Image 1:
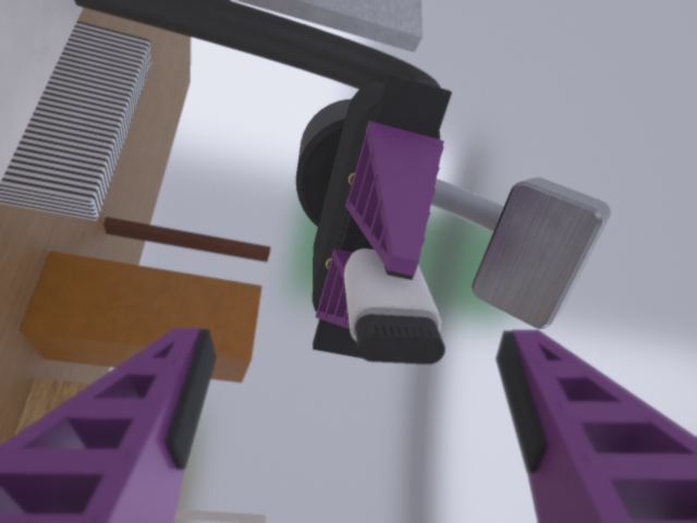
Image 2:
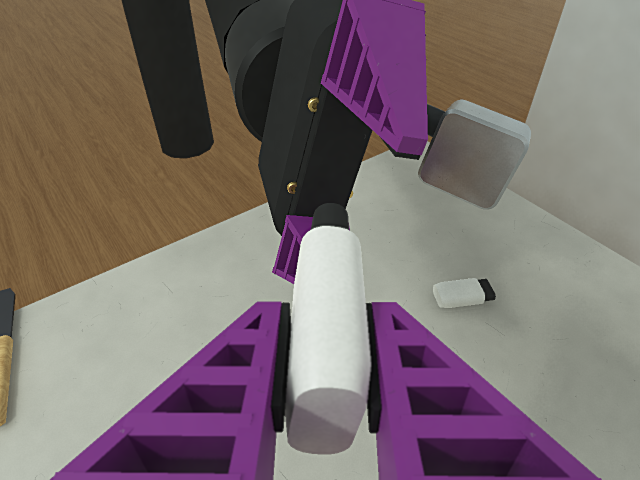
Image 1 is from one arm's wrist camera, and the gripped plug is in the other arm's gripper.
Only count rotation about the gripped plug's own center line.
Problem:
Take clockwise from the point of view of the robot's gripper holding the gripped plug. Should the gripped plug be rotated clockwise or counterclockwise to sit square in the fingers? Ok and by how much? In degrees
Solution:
Counterclockwise, 9°
